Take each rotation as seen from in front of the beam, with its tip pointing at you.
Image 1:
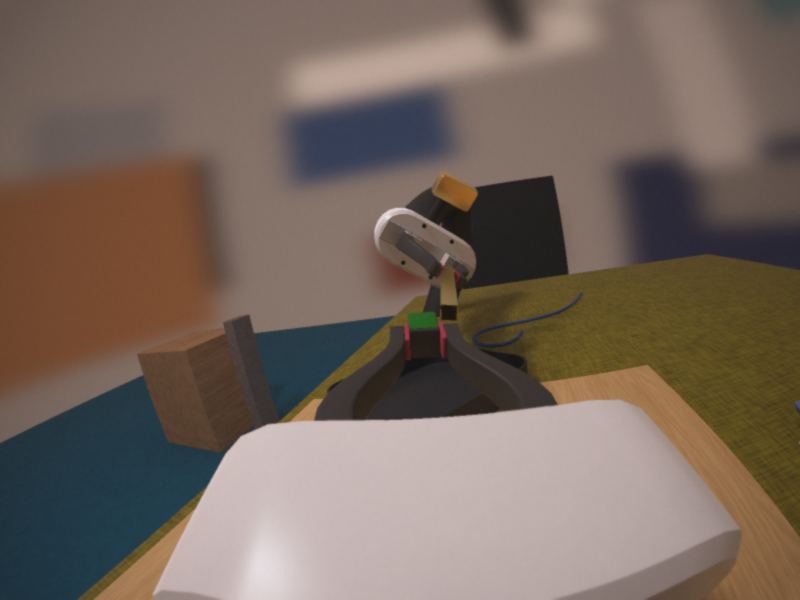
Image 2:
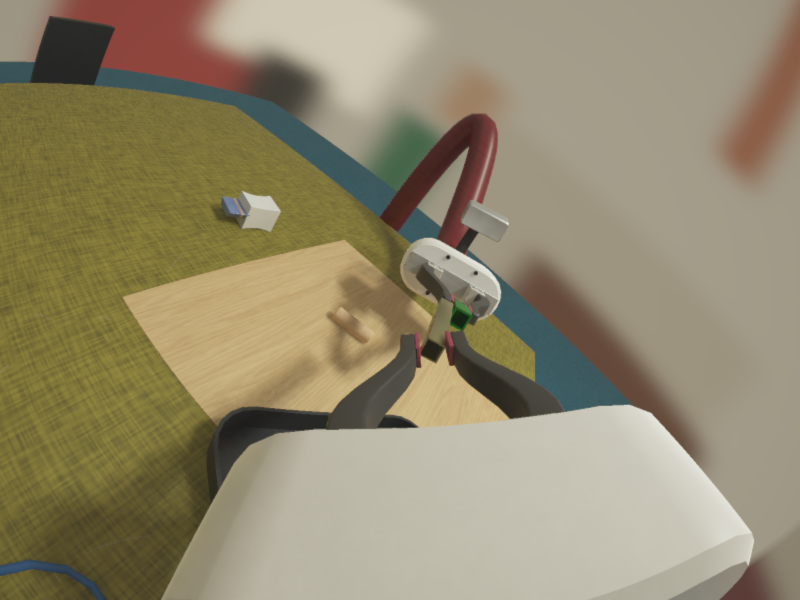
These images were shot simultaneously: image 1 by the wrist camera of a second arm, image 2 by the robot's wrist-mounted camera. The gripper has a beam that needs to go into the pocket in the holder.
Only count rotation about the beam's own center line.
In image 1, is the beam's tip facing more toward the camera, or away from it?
Toward
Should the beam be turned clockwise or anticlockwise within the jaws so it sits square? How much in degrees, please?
Clockwise, 30°
